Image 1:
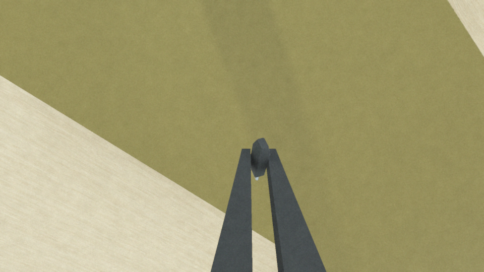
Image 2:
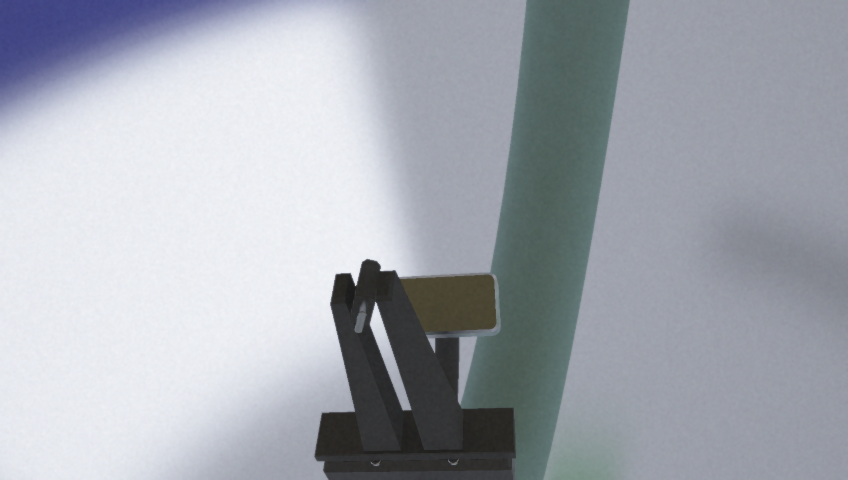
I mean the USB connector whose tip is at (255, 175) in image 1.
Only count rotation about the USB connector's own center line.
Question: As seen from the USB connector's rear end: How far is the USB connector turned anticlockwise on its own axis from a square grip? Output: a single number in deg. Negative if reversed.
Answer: 21

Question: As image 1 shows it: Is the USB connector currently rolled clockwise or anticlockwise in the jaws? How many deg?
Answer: anticlockwise, 21°

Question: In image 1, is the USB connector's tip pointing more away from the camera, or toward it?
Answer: away

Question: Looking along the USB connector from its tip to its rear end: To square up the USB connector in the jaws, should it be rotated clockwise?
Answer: no

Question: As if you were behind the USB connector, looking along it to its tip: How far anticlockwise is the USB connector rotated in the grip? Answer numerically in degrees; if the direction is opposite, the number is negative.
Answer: 21
